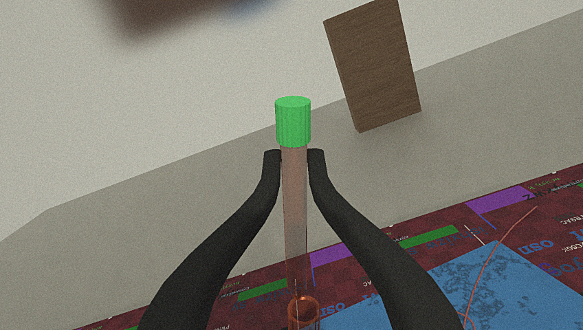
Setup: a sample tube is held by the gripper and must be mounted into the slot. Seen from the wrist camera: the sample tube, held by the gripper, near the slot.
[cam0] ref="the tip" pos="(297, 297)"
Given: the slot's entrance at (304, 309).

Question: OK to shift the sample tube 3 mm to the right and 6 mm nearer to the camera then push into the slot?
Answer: Not yet. Swing the sample tube's back end 2° further from the camera, pivoting on its tip. Then make that move, and push it straight in.
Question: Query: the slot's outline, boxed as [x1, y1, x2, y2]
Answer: [291, 298, 316, 320]
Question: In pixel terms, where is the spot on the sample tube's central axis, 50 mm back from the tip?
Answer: (295, 224)
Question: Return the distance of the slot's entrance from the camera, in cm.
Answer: 17.2 cm
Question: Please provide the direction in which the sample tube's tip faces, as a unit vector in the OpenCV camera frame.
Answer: [0.02, 0.87, 0.50]
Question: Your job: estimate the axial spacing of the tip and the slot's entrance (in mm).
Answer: 1 mm
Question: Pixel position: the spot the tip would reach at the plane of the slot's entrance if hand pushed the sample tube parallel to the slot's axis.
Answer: (297, 299)
